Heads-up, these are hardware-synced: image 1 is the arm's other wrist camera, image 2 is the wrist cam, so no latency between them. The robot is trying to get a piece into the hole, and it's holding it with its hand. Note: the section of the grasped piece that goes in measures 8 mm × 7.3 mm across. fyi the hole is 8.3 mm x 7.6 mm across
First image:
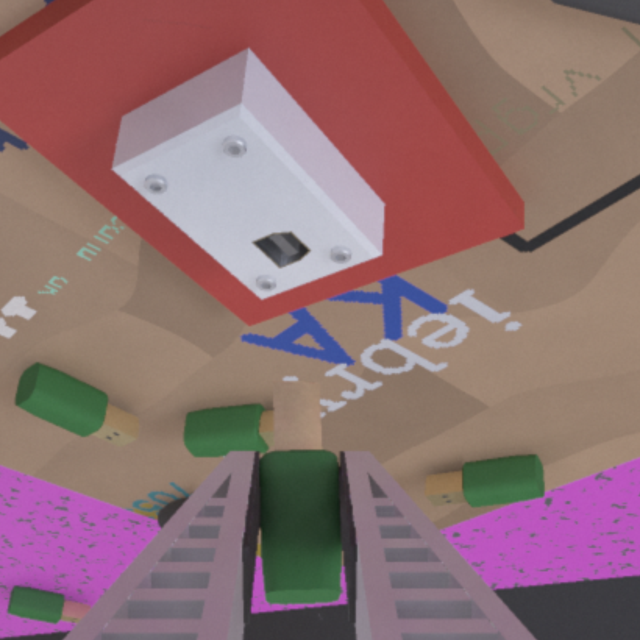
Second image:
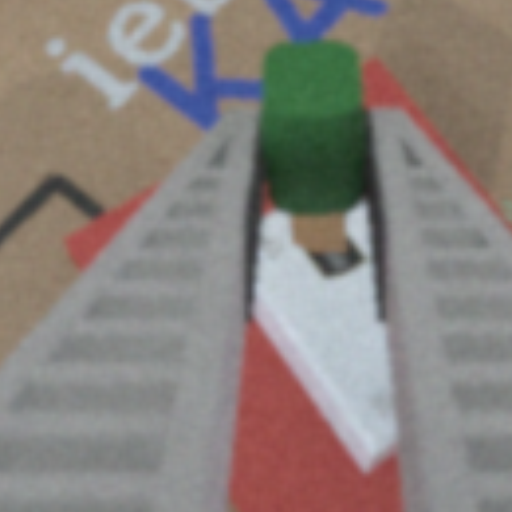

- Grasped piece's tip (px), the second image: (318, 226)
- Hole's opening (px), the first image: (283, 248)
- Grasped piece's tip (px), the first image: (296, 390)

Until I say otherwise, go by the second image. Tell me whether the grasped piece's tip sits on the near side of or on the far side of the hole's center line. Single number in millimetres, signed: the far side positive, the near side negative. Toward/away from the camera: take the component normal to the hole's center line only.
-11.5

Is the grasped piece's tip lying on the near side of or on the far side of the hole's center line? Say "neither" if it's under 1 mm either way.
Near side

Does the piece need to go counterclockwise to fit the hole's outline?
Yes

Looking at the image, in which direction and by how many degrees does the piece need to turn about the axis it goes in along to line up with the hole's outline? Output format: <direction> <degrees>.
counterclockwise 35
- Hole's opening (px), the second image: (333, 252)
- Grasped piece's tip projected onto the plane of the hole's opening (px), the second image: (301, 313)
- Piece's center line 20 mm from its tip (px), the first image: (300, 510)

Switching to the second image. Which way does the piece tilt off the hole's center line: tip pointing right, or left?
Right

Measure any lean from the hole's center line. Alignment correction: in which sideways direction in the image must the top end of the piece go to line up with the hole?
Right

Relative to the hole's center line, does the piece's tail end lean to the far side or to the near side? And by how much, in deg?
Far side, 7°

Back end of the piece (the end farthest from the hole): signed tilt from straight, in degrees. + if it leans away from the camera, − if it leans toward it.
7°
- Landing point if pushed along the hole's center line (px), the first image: (311, 210)
